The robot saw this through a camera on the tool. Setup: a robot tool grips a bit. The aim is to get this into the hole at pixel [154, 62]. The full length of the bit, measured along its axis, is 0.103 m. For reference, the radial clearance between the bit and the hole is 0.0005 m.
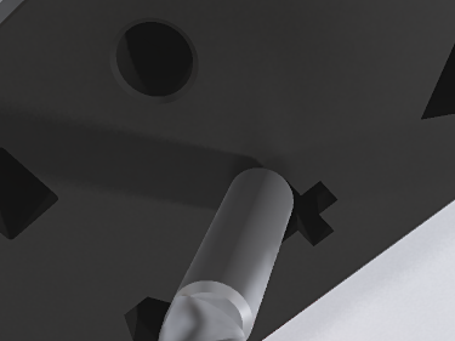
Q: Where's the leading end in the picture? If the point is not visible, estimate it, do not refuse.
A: (261, 196)
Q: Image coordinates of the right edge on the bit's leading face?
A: (287, 201)
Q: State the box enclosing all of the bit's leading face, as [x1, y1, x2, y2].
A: [236, 171, 287, 221]
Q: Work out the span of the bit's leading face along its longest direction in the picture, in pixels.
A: 53 px
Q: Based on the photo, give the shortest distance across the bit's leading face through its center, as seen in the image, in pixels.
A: 48 px
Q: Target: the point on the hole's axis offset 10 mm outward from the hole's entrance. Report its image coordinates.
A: (149, 84)
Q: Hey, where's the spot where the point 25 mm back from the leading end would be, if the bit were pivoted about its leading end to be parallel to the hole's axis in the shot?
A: (263, 269)
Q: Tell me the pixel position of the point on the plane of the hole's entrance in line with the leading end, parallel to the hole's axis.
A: (261, 188)
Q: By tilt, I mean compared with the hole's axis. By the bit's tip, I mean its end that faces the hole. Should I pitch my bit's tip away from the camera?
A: No.
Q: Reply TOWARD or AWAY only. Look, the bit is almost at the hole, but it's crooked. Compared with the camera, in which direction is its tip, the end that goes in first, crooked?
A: AWAY
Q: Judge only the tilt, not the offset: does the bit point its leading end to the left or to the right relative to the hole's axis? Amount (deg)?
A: Right, 10°
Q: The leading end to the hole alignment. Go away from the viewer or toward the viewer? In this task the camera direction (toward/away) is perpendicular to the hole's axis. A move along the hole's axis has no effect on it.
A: Toward
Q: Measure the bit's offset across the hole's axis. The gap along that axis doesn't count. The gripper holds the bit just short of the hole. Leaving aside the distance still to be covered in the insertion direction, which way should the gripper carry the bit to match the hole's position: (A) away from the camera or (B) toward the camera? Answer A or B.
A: B
